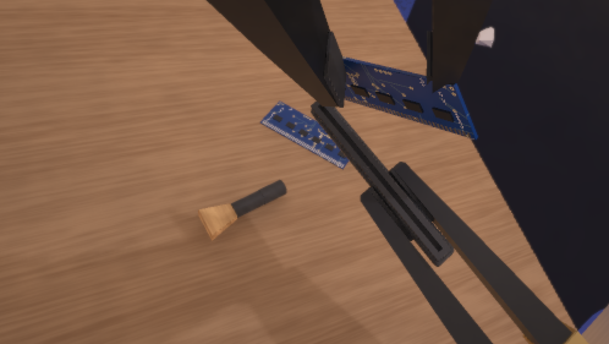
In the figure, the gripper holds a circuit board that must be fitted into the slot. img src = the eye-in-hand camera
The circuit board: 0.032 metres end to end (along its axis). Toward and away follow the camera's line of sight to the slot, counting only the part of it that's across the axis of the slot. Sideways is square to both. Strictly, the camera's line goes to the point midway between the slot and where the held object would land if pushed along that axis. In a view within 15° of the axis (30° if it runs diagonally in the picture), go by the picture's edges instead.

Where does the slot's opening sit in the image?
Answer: (376, 172)
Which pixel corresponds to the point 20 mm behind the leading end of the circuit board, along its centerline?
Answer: (369, 81)
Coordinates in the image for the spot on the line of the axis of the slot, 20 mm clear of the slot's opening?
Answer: (371, 162)
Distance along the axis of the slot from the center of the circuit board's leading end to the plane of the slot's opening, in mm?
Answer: Unclear from nearly end-on: roughly 16 to 40 mm. A side view would settle it.
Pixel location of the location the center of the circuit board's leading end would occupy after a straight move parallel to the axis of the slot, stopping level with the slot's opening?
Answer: (391, 128)
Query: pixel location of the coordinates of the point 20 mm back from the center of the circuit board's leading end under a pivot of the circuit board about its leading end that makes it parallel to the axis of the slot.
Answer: (383, 94)
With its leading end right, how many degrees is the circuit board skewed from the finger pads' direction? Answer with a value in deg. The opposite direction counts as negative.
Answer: +17.5
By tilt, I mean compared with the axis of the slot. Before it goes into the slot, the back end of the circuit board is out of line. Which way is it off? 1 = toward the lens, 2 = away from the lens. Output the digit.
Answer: 2
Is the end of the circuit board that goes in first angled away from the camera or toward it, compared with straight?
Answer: toward
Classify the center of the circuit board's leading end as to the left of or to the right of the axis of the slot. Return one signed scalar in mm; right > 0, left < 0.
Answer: +13.7
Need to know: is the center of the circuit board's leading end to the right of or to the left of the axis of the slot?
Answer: Right
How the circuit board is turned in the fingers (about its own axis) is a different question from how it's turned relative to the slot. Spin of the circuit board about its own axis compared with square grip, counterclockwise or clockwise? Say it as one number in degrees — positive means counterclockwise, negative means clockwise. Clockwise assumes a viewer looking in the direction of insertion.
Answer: -31.0
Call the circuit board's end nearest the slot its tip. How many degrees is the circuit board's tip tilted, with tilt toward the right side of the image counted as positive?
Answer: 9.3°
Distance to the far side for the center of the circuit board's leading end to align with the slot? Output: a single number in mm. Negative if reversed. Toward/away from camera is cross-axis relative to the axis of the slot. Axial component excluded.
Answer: -17.5
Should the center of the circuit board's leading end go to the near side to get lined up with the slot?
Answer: Yes
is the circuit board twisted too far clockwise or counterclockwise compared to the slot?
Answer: counterclockwise
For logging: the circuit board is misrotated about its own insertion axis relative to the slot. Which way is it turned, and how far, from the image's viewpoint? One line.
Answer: counterclockwise 20.7 degrees
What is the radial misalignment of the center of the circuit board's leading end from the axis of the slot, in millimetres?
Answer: 22.2 mm
